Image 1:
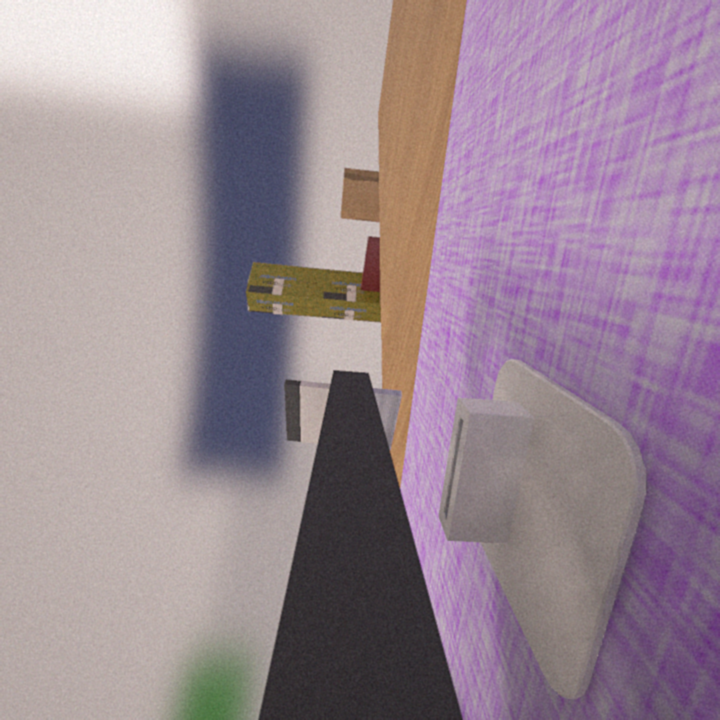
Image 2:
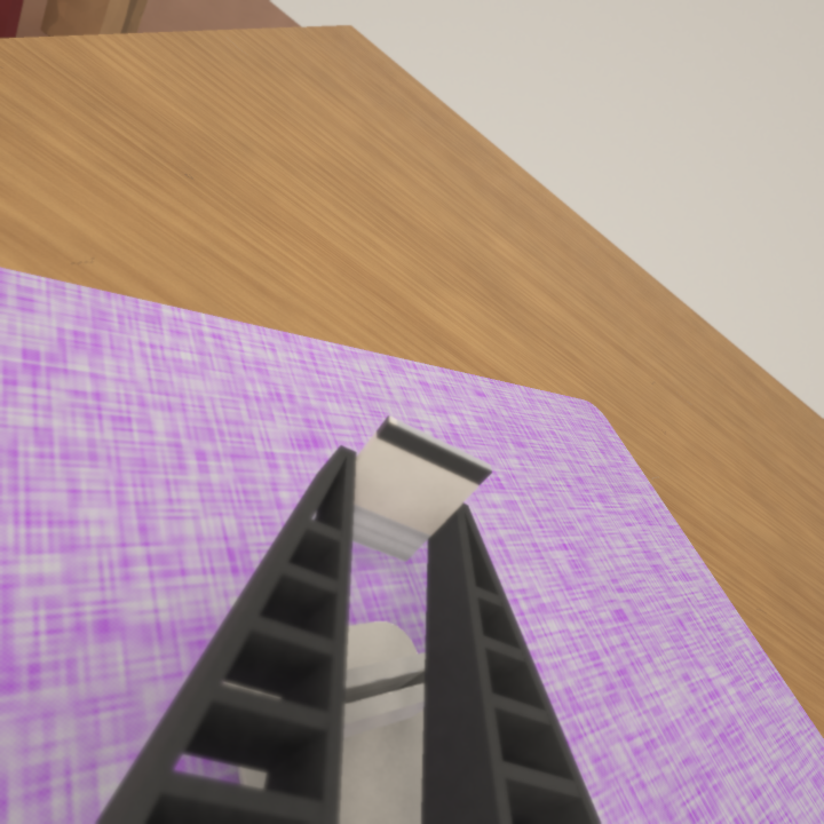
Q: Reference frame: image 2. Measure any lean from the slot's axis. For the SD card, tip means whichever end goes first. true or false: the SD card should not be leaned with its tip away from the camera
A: false
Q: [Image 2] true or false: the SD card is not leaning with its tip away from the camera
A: true
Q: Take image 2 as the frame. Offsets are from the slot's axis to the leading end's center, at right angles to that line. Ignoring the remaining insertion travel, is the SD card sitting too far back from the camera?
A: Yes.
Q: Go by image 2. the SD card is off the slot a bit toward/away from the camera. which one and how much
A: away, 10.4 mm
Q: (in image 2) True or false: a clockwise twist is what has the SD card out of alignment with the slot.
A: True
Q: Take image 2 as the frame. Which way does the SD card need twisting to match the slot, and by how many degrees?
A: Counterclockwise, 25.7°
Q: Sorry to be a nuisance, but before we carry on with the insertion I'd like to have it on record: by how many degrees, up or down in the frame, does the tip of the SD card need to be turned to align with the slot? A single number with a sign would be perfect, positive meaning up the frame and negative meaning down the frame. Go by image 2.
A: +3.4°
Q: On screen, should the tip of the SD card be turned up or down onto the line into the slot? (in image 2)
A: up
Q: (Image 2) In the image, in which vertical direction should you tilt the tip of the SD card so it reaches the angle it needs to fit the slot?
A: Up
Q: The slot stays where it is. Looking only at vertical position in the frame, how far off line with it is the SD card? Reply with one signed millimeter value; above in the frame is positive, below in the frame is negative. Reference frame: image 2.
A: +26.3 mm
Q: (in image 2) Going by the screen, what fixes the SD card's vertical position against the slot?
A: Bring it lower
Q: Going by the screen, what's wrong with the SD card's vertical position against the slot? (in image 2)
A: It's high
